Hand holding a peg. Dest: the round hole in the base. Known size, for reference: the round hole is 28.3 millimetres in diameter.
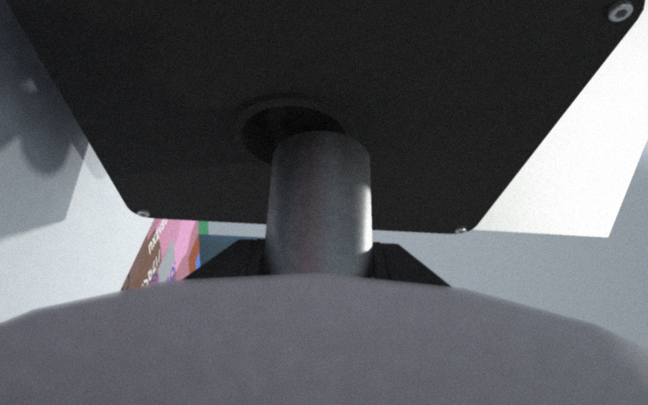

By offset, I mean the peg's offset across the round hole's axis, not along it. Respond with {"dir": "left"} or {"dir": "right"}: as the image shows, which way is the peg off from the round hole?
{"dir": "right"}

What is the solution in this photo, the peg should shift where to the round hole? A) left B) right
A

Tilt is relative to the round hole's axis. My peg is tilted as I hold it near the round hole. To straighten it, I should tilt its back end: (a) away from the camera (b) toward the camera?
a

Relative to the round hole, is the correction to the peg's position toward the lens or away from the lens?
Away from the lens

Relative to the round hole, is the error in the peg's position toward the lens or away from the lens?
Toward the lens

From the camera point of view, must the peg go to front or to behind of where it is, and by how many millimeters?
To behind, 4.1 mm
